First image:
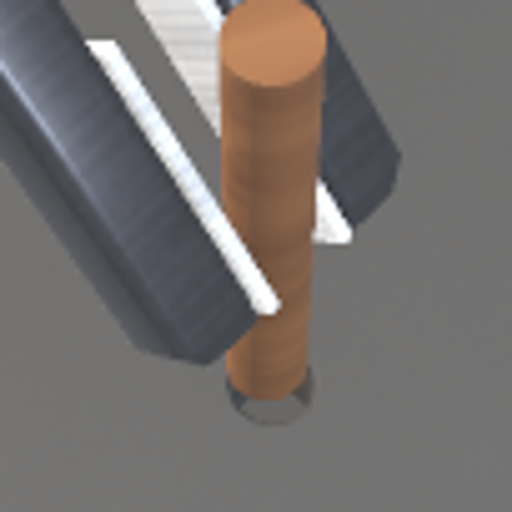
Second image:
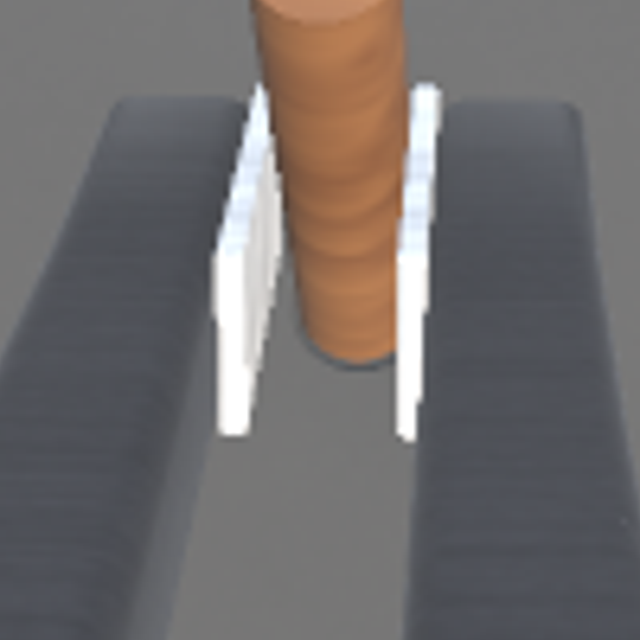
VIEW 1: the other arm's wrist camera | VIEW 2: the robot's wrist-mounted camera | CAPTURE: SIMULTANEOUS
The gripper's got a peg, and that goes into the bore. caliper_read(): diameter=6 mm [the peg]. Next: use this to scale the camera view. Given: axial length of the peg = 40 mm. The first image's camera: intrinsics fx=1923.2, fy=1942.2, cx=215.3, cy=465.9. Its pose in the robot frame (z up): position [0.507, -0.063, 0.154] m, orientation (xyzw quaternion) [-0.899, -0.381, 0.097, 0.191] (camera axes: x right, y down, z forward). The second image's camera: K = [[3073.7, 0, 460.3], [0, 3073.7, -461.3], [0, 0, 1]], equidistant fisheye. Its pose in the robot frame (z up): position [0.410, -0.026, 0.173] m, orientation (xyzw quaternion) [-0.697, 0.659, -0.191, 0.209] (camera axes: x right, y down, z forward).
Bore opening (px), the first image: (273, 382)
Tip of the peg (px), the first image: (266, 364)
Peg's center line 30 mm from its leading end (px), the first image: (270, 138)
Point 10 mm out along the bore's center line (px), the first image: (273, 317)
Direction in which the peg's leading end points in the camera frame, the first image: [0.02, 0.40, 0.92]
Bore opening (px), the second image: (360, 304)
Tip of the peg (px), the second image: (359, 303)
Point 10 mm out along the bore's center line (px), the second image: (352, 237)
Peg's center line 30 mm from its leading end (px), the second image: (332, 56)
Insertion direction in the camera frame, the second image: [0.01, 0.54, 0.84]
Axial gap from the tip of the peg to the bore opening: 2.1 mm
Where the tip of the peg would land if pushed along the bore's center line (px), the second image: (361, 317)
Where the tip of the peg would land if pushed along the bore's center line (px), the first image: (267, 377)

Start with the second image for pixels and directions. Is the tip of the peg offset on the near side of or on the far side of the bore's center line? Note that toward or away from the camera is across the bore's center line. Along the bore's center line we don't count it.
Near side

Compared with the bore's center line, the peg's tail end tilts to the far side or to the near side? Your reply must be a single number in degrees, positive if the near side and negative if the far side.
-1

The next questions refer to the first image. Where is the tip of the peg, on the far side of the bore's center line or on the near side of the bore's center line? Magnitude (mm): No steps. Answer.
Far side, 0.4 mm

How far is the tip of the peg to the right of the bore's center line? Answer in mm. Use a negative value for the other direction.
-0.5

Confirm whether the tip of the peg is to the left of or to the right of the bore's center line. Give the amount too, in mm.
Left, 0.5 mm

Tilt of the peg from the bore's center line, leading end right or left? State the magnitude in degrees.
Left, 1°
